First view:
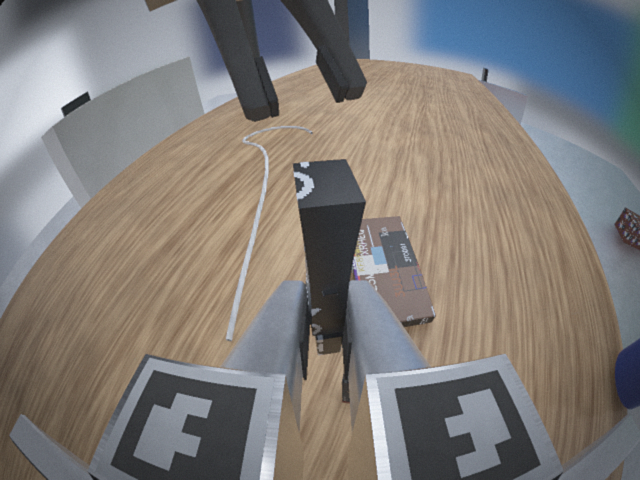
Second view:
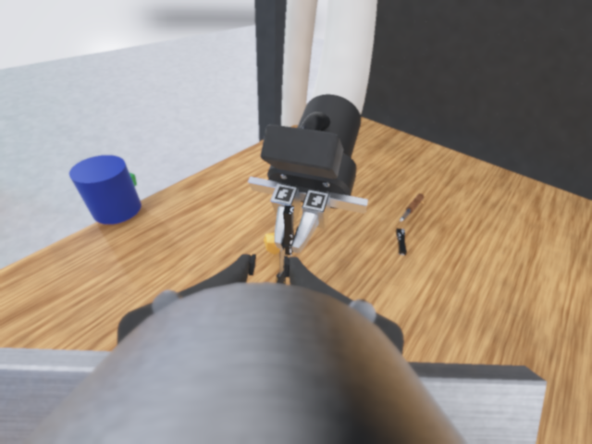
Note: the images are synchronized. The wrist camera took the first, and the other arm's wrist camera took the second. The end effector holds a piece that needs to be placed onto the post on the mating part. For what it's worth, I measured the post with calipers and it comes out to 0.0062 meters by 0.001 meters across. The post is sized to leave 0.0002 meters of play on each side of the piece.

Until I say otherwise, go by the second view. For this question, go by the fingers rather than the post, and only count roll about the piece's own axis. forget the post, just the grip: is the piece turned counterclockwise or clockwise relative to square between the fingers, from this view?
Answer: counterclockwise
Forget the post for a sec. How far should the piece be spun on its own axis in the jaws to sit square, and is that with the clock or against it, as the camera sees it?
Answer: 9 degrees with the clock
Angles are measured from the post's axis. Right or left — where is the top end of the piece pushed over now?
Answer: It is pushed over to the left.
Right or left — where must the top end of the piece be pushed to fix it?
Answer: It must be pushed to the right.
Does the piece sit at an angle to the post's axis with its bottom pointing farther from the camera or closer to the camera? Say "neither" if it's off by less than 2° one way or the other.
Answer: neither
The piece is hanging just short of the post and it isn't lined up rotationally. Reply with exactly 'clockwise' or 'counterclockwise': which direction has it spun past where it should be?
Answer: counterclockwise
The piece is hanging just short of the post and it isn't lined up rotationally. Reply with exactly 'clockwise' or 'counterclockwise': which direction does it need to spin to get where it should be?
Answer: clockwise
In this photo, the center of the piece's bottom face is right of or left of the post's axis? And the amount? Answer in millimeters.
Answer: right, 5.6 mm
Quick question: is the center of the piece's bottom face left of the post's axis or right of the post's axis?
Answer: right
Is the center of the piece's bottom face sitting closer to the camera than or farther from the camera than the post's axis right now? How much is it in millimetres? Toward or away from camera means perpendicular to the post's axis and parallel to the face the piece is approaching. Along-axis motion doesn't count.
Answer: closer, 3.3 mm
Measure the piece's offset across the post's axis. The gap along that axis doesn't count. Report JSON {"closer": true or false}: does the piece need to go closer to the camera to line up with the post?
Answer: {"closer": false}
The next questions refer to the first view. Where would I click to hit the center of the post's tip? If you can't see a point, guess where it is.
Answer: (352, 340)
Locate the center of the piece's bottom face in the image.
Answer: (325, 333)
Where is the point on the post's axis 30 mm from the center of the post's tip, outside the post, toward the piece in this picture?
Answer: (358, 263)
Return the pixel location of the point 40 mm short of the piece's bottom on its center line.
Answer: (325, 187)
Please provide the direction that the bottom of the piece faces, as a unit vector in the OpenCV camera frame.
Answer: [0.00, 0.67, 0.74]
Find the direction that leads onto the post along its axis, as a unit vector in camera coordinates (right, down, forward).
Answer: [0.06, 0.67, 0.74]
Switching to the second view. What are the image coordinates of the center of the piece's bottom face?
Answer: (289, 250)
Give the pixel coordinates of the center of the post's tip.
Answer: (282, 248)
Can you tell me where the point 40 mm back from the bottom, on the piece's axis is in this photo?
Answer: (288, 210)
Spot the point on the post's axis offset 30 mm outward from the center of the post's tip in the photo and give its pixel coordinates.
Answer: (283, 220)
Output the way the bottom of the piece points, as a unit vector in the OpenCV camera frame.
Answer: [0.01, 0.74, 0.67]
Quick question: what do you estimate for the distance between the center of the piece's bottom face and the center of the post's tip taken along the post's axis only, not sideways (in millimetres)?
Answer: 2.0 mm
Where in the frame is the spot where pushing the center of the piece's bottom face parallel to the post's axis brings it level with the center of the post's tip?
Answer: (289, 251)
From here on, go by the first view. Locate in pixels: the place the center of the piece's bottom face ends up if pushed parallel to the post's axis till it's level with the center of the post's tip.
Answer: (326, 336)
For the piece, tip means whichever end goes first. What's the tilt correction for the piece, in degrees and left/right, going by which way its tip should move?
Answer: 4° right
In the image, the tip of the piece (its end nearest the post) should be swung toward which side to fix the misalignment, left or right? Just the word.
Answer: right
